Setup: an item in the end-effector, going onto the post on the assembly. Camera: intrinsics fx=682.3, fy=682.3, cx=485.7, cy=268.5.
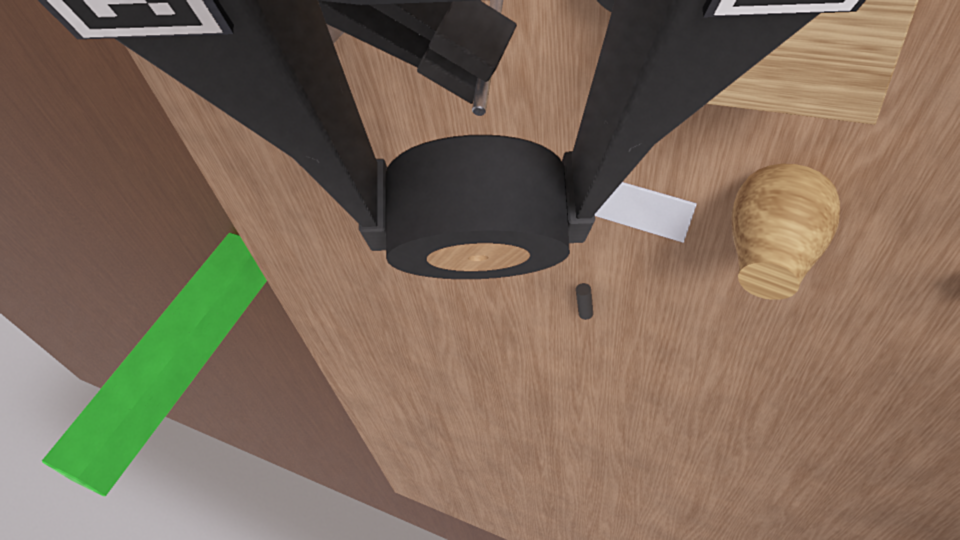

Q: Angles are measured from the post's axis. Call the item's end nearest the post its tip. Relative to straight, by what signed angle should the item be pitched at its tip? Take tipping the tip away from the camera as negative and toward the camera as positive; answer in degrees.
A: -11.7°
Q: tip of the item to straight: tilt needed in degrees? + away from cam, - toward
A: +11.7°
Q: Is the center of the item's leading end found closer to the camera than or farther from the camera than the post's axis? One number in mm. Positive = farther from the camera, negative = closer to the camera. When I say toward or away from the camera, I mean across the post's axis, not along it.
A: 1.1
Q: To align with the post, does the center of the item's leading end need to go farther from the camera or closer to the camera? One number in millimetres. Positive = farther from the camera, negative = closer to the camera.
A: -1.1
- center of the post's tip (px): (478, 111)
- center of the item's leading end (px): (474, 171)
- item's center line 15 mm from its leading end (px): (477, 231)
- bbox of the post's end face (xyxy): [471, 107, 485, 116]
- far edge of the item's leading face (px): (466, 201)
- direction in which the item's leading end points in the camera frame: [-0.04, -0.97, 0.25]
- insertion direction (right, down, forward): [0.12, -0.89, 0.45]
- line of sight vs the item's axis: 67.6°
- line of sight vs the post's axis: 50.7°
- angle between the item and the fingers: 90.0°
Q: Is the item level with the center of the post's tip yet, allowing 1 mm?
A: no
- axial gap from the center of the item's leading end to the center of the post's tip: 17.0 mm
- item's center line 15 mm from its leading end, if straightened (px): (466, 225)
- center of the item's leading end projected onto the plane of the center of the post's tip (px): (483, 115)
